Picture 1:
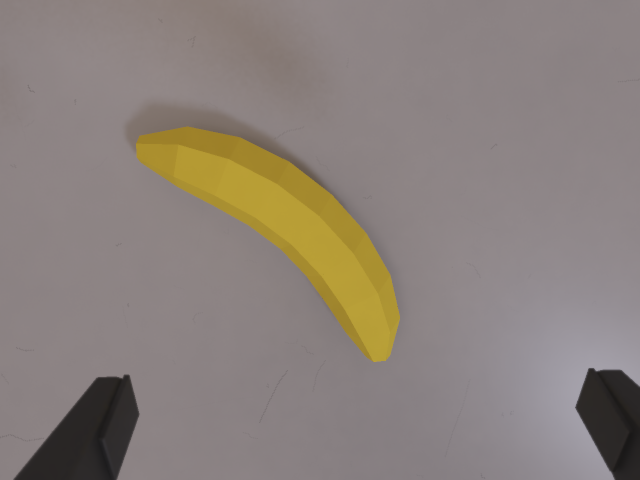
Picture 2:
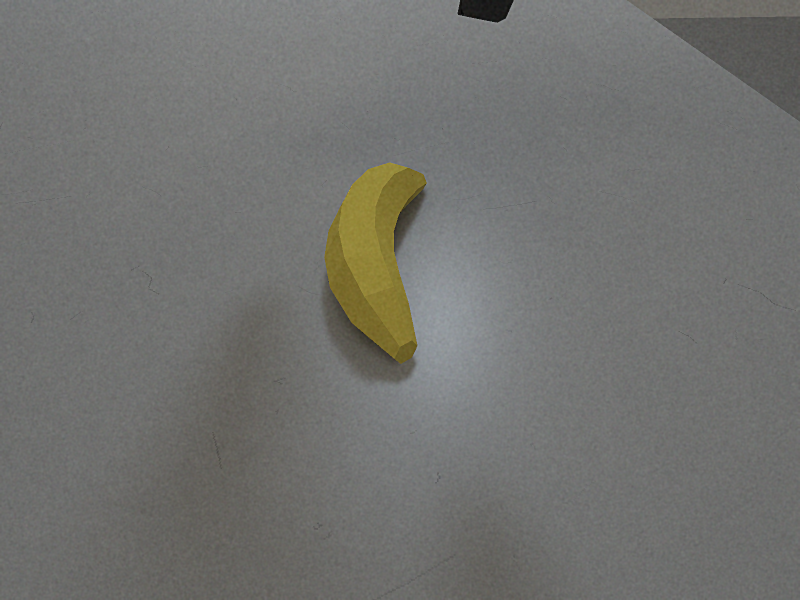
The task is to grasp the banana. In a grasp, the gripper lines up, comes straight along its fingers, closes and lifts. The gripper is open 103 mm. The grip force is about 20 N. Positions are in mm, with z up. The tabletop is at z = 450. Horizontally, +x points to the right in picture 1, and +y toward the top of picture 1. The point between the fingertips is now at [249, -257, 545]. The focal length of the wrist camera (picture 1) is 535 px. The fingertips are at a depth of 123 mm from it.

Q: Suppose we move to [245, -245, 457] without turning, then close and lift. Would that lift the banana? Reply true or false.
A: true

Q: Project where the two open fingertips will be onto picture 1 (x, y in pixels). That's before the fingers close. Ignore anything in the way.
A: [194, 239] and [462, 236]

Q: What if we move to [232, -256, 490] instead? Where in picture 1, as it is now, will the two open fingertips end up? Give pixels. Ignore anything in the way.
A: [134, 299] and [447, 295]

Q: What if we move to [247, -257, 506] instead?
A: [170, 322] and [511, 317]
